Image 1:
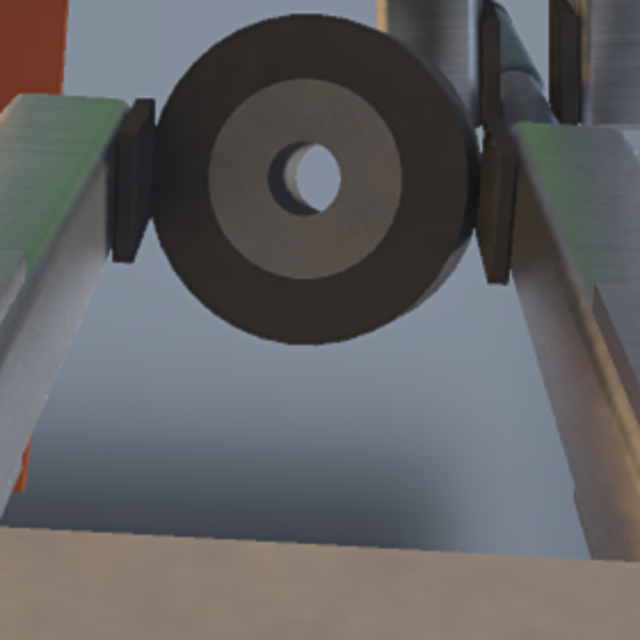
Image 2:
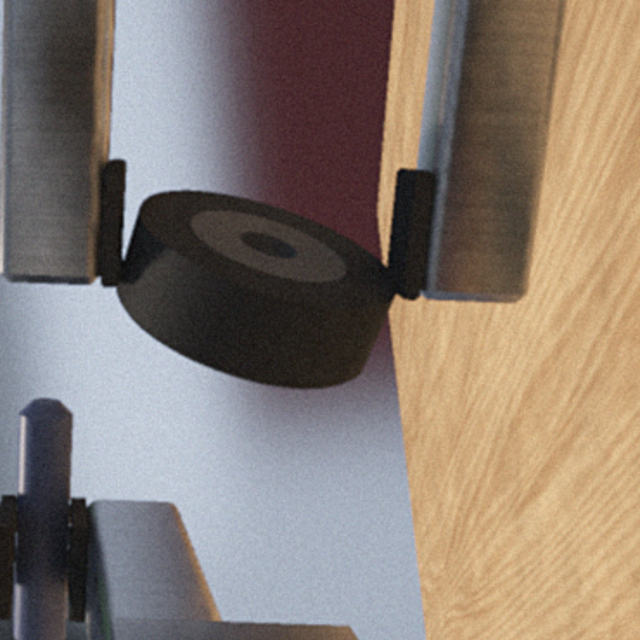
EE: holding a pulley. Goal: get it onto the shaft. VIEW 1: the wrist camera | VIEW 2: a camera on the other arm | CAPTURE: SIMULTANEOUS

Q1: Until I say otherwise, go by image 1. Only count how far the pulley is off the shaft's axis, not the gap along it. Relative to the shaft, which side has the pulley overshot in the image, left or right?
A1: Left
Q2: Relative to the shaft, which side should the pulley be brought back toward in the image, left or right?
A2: Right
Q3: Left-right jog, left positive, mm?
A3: -25.1 mm
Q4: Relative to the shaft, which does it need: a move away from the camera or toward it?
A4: away
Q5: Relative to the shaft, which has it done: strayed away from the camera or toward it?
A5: toward
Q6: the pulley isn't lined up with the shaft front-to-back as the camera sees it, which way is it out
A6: forward, toward the camera
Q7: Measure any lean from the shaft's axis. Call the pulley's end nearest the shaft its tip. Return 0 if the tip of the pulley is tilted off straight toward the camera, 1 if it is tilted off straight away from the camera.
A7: 1
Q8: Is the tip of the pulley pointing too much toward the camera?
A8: No
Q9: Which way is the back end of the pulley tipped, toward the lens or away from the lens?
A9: Toward the lens
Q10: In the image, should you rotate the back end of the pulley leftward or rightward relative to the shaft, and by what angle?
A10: Rightward, 10°
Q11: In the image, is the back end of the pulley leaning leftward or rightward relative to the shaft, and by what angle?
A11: Leftward, 10°
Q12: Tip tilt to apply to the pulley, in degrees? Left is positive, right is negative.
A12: +10°
